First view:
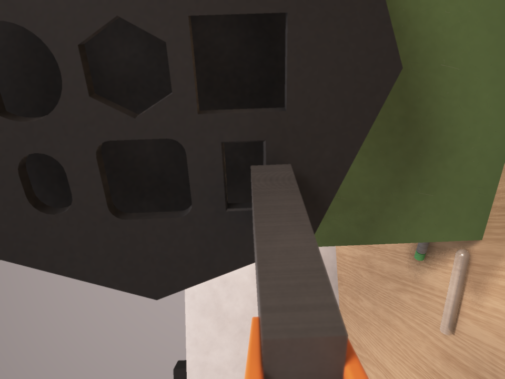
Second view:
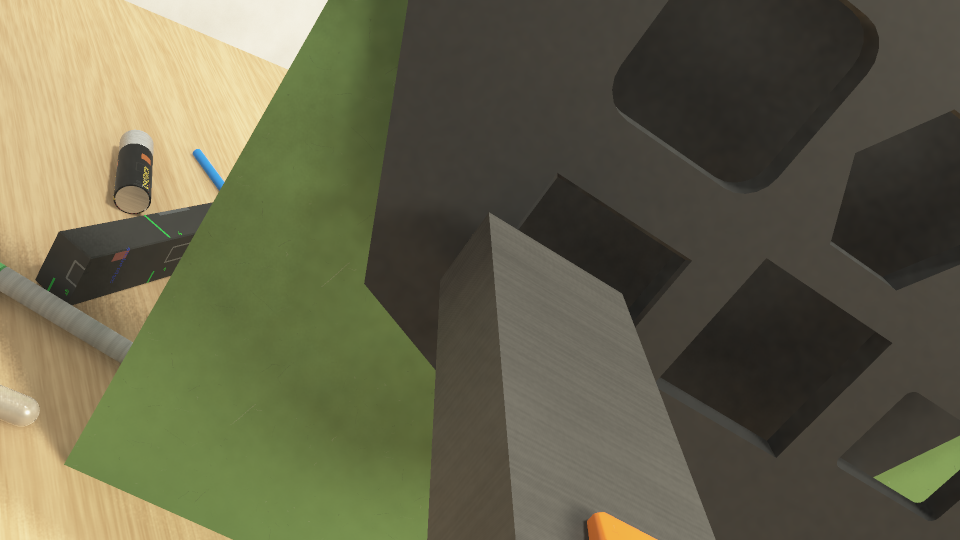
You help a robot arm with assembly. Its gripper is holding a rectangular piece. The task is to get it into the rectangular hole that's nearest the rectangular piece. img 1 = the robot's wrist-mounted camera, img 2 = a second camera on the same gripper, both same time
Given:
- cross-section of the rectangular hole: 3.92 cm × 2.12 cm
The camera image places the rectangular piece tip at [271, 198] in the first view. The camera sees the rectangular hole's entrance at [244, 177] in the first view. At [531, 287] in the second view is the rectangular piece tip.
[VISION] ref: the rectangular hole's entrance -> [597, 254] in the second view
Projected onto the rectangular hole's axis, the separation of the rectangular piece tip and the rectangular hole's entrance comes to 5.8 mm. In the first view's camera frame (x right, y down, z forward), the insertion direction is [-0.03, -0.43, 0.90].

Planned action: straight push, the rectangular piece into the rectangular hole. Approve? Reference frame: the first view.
Not yet. Shift the rectangular piece 13 mm to the left and 11 mm nearer to the camera. Then slide it straight in.

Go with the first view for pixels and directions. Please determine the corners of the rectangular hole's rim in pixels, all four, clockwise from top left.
[223, 143], [263, 142], [264, 208], [227, 209]

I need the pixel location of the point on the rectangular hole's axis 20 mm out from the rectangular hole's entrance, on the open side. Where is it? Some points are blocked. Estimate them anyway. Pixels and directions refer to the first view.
[245, 193]

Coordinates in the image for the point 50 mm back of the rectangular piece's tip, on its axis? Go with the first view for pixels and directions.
[280, 252]

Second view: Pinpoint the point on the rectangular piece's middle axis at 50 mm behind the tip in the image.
[552, 410]

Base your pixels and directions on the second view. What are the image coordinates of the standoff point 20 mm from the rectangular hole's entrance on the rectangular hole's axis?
[610, 292]

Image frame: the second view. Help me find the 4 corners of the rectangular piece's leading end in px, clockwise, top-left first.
[488, 212], [622, 293], [571, 355], [440, 280]

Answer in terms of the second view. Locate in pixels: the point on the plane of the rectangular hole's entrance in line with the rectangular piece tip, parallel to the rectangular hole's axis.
[530, 276]

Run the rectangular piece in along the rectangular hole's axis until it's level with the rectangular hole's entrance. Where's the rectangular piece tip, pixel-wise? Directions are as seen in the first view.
[270, 193]
